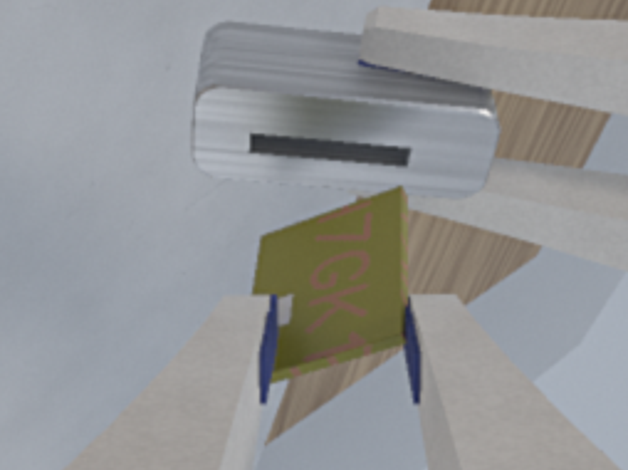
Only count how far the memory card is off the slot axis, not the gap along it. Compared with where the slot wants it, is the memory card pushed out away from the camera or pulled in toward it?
Pushed out
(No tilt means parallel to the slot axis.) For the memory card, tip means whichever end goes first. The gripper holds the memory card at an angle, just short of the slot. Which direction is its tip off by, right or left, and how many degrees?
Right, 3.5 degrees
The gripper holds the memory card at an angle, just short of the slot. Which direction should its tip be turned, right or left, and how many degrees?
Left, 3.5 degrees
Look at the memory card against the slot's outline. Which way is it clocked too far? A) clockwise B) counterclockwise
B
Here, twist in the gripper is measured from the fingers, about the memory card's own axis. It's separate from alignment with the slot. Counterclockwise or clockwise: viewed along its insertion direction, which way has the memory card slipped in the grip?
It has slipped counterclockwise in the grip.
